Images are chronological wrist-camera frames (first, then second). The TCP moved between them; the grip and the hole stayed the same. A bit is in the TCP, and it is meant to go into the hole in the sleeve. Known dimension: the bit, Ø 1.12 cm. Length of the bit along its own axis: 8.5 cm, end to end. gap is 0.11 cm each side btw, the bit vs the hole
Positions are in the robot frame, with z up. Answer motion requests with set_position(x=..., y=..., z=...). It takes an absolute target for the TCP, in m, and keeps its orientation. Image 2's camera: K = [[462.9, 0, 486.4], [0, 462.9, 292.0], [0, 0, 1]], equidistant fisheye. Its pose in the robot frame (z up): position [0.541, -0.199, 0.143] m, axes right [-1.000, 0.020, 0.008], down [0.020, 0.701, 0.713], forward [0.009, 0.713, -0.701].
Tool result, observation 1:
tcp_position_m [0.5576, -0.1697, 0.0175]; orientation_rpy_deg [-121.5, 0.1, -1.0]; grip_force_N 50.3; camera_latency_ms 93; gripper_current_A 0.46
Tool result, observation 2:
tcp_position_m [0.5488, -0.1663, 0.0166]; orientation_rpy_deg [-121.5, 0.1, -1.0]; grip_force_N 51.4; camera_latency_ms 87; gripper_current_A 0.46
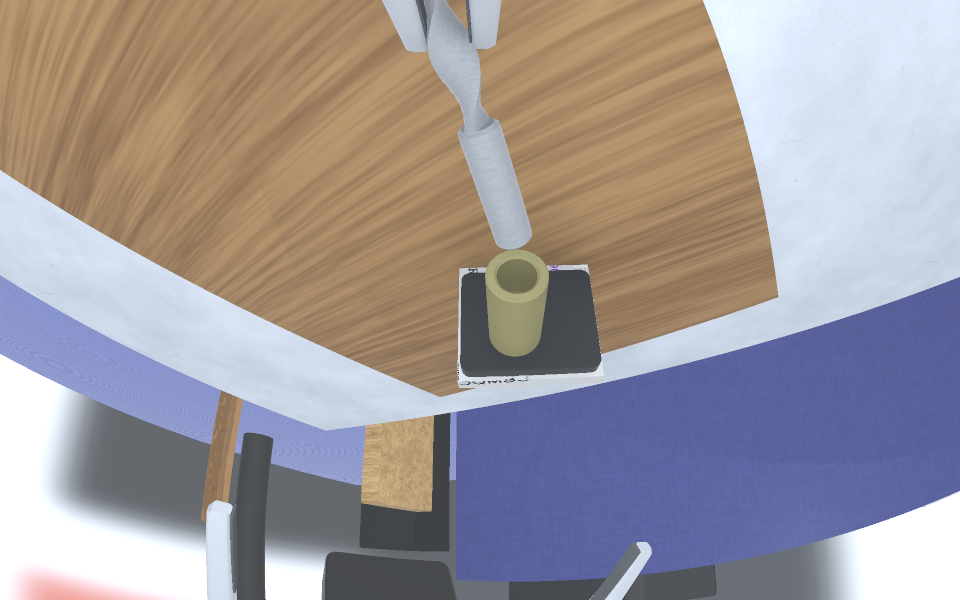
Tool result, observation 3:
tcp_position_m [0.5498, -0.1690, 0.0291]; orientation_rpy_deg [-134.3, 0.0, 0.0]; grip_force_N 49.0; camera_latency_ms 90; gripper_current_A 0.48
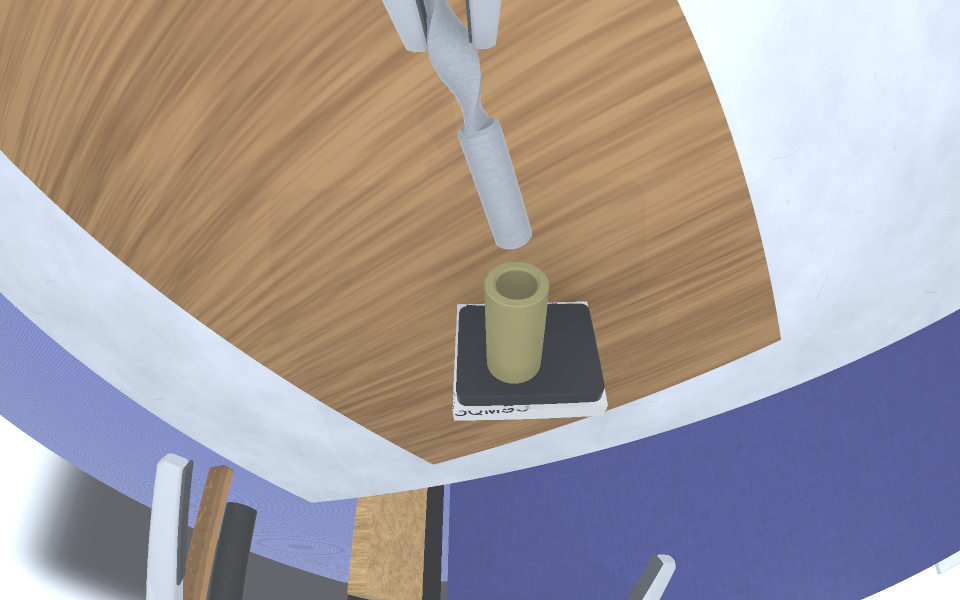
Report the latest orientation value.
[-134.3, 0.0, 0.0]

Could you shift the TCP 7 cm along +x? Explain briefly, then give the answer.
Now at [0.5498, -0.1690, 0.0291]
Move by [0.0700, 0.0000, 0.0000]
x: 0.5498 + 0.0700 = 0.6198
y: -0.1690 + 0.0000 = -0.1690
z: 0.0291 + 0.0000 = 0.0291
Answer: set_position(x=0.6198, y=-0.1690, z=0.0291)

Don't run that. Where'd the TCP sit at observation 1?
[0.5576, -0.1697, 0.0175]

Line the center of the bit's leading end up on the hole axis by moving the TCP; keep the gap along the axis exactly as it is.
set_position(x=0.5488, y=-0.1690, z=0.0303)
